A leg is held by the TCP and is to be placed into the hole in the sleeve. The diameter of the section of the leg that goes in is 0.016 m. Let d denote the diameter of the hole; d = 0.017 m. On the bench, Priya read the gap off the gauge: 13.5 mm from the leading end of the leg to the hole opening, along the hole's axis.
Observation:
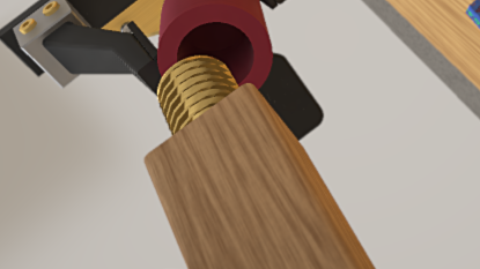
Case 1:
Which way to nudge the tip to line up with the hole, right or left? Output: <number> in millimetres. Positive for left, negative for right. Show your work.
Tip at (194, 87), hole at (215, 57)
Gap along the axis ≈ 13.5 mm
Pushed straight in, it lands at (193, 59)
Its miss has a component of 22.1 px left
Scale that way ≈ 4.58 px/mm
Offset = 22.1 / 4.58 = 4.8 mm
=> -4.8
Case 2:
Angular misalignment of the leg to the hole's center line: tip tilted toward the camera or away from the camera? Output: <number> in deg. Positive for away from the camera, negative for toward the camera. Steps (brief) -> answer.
Tip at (194, 87)
30 mm back along its center line: (241, 181)
If it were straight, that would be at (195, 168)
The difference has a component of 20.1 px away from the camera
At about 5.01 px/mm, that's 20.1 / 5.01 = 4.0 mm
Its rear end leans asin(4.0 / 30) = 8° that way, so its tip points toward the camera
=> -8
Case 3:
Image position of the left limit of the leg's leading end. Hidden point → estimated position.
(158, 94)
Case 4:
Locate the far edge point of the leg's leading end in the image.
(195, 115)
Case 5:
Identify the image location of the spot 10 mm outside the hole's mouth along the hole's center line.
(217, 77)
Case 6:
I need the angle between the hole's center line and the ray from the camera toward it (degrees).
25°
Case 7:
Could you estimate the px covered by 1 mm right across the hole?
4.6
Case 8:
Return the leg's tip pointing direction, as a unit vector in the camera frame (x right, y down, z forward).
[-0.42, -0.48, 0.77]
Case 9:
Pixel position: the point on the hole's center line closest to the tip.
(218, 84)
